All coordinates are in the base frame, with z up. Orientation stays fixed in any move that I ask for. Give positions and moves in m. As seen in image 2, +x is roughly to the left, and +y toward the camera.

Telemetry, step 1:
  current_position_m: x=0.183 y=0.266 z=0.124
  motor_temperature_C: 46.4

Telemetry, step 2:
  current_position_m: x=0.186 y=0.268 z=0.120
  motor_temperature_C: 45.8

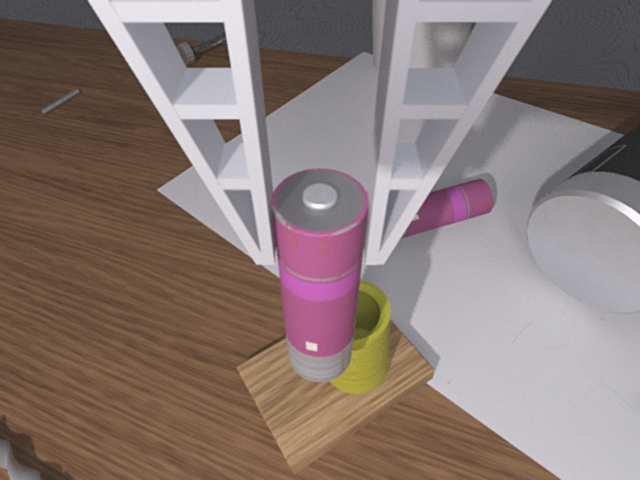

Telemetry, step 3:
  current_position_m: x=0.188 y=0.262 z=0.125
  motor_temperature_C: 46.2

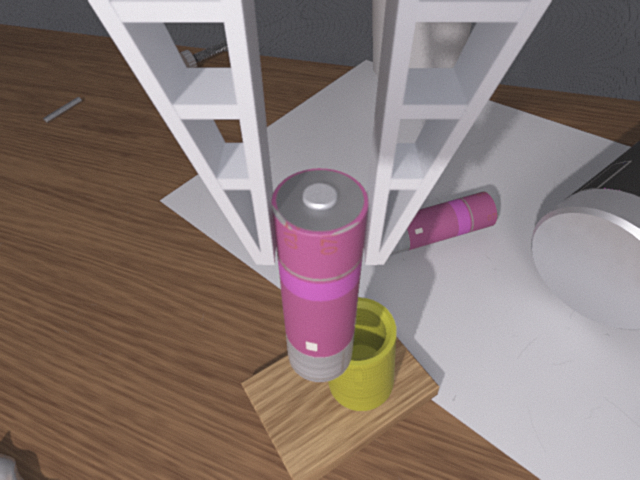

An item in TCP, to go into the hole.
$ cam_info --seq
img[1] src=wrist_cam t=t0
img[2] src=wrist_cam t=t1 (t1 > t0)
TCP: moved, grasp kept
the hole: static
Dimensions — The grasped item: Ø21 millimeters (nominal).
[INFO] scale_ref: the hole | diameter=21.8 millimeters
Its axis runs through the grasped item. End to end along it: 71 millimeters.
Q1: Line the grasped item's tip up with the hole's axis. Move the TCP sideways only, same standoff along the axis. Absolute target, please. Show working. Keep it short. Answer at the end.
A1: Now at x=0.188 y=0.262 z=0.125
Move by x=-0.013 y=-0.017 z=0.000
x: 0.188 - 0.013 = 0.175
y: 0.262 - 0.017 = 0.245
z: 0.125 + 0.000 = 0.125
So: x=0.175 y=0.245 z=0.125
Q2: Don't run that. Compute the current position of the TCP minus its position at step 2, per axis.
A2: x=0.002 y=-0.006 z=0.005
